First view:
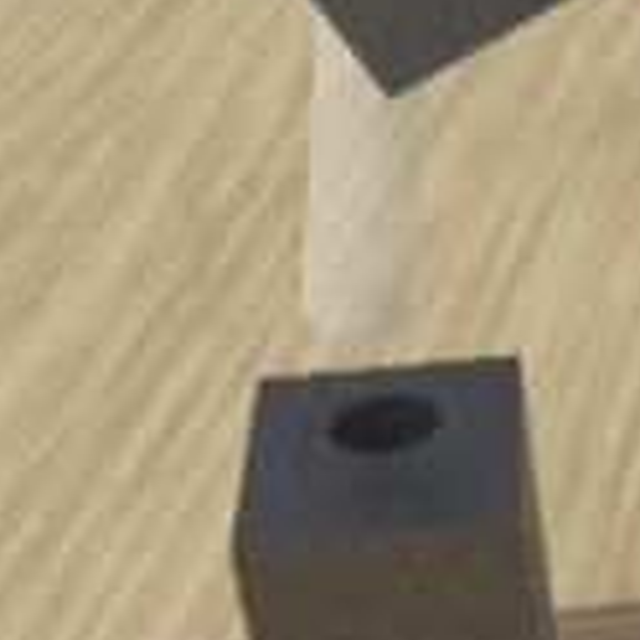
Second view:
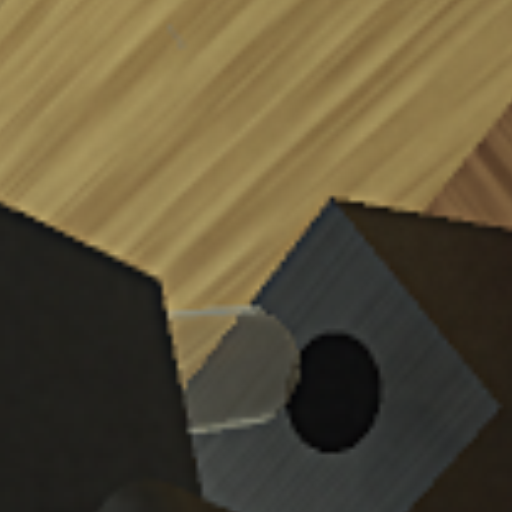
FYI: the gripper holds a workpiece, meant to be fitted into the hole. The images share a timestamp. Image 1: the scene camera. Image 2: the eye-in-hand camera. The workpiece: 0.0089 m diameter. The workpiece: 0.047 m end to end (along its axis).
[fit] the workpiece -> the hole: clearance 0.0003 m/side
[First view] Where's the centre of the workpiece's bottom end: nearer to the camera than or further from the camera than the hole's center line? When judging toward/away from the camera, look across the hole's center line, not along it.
further
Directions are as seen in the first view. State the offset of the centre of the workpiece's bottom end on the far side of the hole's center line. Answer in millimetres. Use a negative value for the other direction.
1.5
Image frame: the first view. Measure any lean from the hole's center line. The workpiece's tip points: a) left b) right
a
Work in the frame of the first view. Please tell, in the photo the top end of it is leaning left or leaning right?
right
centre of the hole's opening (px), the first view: x=384, y=423
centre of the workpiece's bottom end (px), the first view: x=358, y=317
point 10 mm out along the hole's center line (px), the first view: x=367, y=323
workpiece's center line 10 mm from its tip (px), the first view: x=364, y=210
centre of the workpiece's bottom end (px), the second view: x=252, y=364
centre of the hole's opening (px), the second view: x=332, y=392
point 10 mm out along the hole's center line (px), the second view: x=246, y=385
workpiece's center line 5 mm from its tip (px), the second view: x=215, y=369
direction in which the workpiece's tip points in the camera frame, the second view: [0.66, -0.08, 0.75]
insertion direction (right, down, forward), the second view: [0.77, 0.04, 0.64]
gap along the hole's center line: 9.9 mm
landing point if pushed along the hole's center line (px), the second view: x=337, y=372
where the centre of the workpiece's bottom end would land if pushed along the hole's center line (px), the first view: x=375, y=416
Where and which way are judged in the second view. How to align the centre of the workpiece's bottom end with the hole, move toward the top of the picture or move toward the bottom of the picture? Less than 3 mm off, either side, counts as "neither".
neither
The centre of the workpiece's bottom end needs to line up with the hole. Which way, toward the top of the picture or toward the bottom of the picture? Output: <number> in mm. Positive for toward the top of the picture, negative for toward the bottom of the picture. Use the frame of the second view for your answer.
-1.6
